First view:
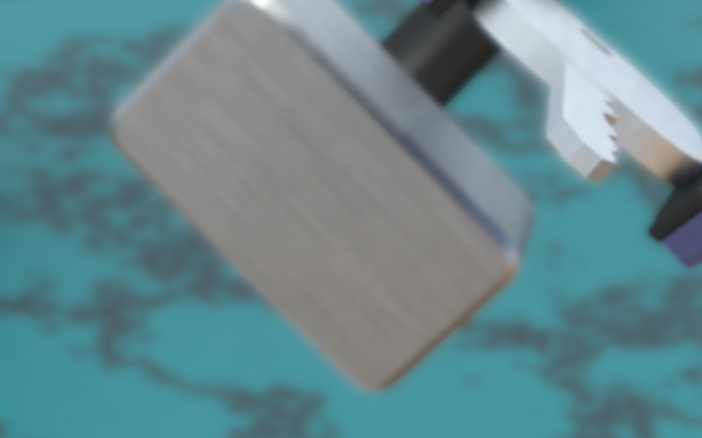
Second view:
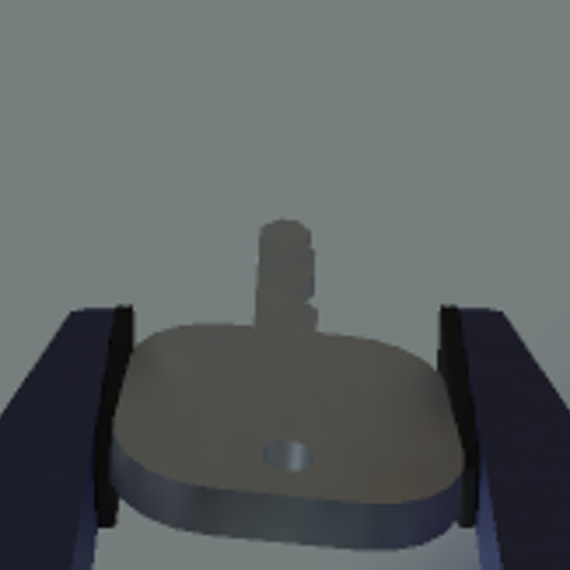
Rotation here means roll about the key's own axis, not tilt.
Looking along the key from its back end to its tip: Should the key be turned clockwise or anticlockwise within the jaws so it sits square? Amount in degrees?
anticlockwise, 5°
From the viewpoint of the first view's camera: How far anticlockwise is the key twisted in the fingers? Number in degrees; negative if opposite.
5
